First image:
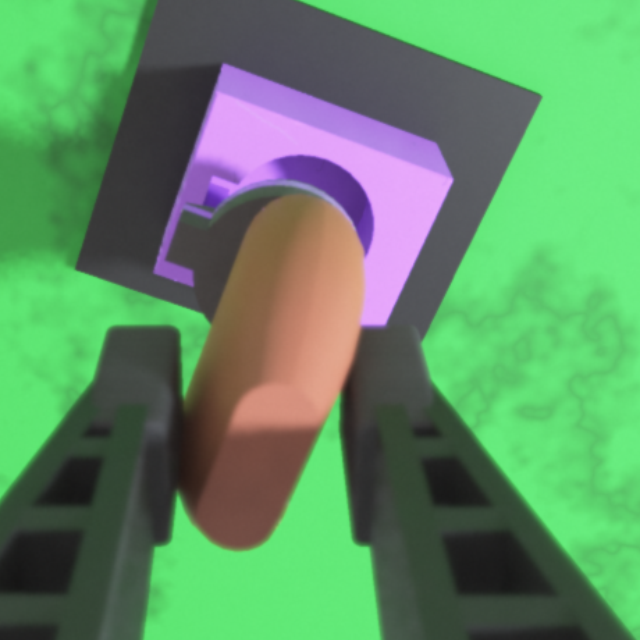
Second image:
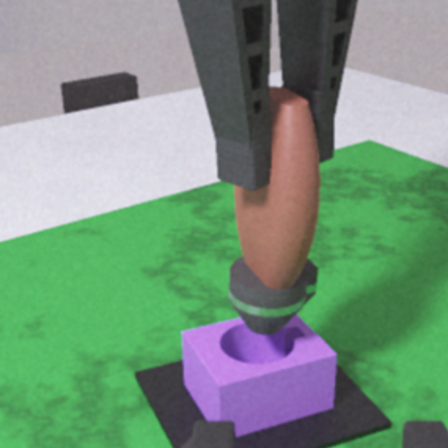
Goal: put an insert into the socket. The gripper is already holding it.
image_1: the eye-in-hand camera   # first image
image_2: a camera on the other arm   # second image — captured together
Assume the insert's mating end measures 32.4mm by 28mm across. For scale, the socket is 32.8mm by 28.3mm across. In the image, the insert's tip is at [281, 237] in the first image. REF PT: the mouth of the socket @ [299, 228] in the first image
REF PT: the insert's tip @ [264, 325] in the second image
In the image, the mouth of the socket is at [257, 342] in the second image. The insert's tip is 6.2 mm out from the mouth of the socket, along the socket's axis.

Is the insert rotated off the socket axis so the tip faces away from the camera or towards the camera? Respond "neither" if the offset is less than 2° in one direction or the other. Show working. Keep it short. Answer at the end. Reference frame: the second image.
If it were straight, the insert would be seen about 58° from end-on
It's seen about 57° from end-on
Its tail end leans 58 - 57 = 1° towards the camera, so its tip points away from the camera
So: neither
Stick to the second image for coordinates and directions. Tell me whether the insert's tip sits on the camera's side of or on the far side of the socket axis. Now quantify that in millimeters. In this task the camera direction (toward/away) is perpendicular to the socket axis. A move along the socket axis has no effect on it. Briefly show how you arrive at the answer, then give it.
The second image: tip at [264, 325], socket at [257, 342]
The first image: tip at [281, 237], socket at [299, 228]
Let g be the gap along the axis, d the offset away from the second image's camera, and s the offset to the right in the second image
s ≈ 2.5 mm
In the second image it looks 6.3 mm out along the axis: 0.83 g + 0.56 d = 6.3
In the first image it looks -3.3 mm across the axis (right is positive): -0.75 d - 0.66 s = -3.3
Solving: g = 6.1 mm, d = 2.2 mm
So: far side, 2.2 mm
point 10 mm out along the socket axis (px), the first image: [299, 246]
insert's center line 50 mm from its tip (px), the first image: [270, 343]
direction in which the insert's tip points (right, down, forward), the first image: [0.07, -0.41, 0.91]
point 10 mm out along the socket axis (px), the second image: [257, 319]
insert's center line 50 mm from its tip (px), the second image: [274, 201]
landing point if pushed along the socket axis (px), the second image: [264, 339]
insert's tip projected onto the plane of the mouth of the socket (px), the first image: [281, 226]
